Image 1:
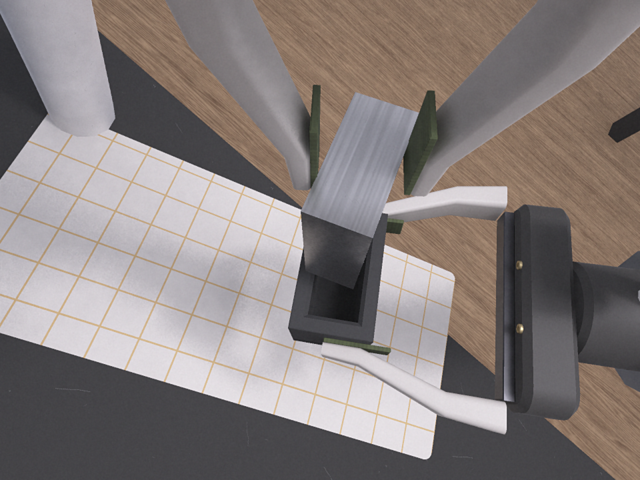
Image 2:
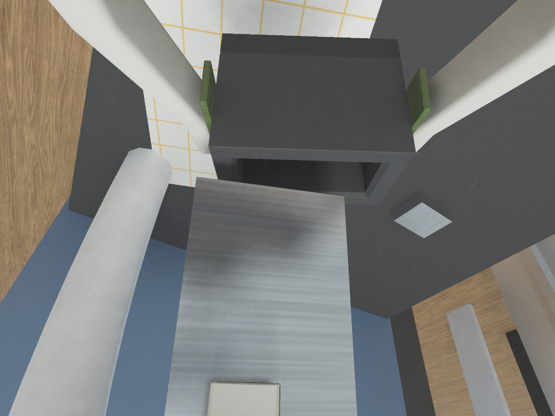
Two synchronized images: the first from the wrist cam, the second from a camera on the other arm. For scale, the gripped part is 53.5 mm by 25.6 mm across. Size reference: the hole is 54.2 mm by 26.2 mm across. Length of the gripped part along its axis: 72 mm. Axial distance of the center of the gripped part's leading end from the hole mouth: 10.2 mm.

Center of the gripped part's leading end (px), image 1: (347, 233)
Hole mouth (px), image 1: (340, 267)
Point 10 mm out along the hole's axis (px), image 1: (341, 262)
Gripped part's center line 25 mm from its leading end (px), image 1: (351, 214)
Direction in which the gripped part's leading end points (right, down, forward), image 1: [-0.01, 0.35, 0.94]
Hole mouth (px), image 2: (306, 180)
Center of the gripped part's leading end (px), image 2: (266, 201)
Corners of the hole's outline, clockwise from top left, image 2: (235, 161), (383, 165), (365, 196), (241, 192)
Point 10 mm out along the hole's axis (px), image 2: (306, 203)
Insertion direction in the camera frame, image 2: [0.02, -0.92, 0.40]
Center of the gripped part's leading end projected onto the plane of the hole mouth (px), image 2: (267, 178)
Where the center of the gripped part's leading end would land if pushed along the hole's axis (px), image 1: (346, 240)
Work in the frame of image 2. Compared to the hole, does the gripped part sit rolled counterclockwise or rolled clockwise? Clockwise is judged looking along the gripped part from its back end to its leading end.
Clockwise
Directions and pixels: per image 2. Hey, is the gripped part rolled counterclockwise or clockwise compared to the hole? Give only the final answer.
Clockwise
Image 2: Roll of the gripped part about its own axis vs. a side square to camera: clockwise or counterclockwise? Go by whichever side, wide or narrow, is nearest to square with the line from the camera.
Clockwise
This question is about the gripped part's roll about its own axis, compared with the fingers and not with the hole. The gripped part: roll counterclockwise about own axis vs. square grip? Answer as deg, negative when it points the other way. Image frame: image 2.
-19
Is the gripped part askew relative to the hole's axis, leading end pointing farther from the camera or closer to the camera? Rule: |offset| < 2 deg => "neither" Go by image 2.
neither
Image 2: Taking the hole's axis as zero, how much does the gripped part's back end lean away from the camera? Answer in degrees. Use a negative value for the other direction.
0
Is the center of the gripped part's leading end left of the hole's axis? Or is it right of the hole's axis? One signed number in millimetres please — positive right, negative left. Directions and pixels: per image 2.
-16
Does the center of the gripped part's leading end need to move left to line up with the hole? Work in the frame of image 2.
No
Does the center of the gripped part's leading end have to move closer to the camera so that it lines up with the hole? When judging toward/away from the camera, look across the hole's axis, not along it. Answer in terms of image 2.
No
